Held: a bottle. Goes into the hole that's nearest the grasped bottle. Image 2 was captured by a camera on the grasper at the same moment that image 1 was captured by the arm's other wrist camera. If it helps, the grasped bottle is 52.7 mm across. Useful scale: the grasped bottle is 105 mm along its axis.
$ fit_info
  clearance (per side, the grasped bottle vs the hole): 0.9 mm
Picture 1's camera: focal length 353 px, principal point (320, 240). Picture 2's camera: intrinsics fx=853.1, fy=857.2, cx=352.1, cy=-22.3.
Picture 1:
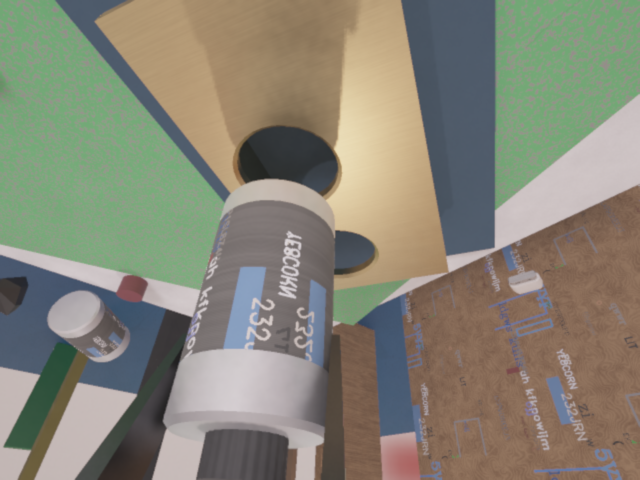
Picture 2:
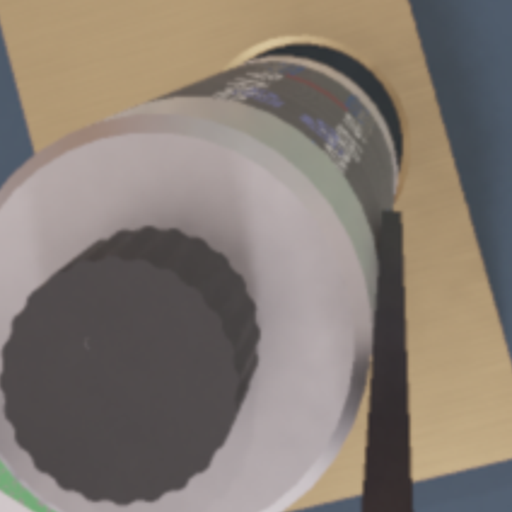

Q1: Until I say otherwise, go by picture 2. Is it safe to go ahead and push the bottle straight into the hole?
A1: Yes. It's lined up and straight, so push it straight in.
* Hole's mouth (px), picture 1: (287, 172)
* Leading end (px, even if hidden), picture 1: (280, 217)
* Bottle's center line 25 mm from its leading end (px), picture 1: (273, 260)
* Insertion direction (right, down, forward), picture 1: [0.04, -0.79, 0.61]
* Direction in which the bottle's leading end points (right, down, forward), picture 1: [0.04, -0.79, 0.61]
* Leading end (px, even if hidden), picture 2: (282, 171)
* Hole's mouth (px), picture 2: (301, 145)
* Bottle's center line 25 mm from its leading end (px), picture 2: (261, 198)
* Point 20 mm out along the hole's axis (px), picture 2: (289, 160)
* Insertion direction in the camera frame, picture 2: [0.09, 0.01, 1.00]
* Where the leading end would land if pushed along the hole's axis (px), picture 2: (302, 145)
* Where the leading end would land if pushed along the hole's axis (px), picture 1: (286, 172)
